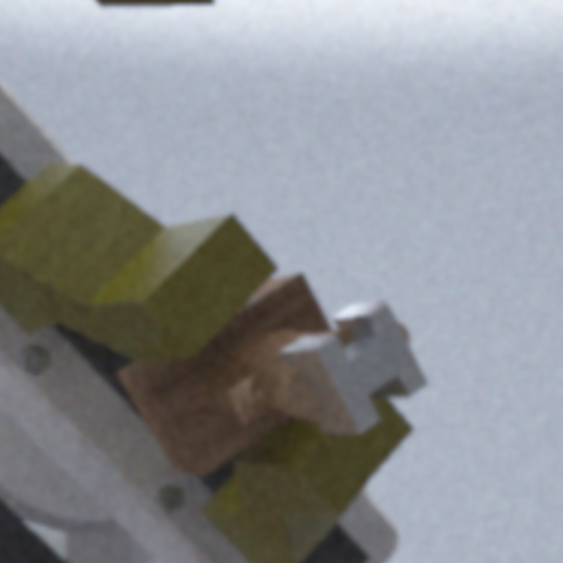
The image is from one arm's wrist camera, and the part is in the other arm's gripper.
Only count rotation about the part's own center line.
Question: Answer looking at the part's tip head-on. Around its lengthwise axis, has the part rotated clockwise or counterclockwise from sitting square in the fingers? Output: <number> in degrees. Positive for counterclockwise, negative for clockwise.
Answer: -13
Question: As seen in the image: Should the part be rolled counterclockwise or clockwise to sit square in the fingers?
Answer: Counterclockwise
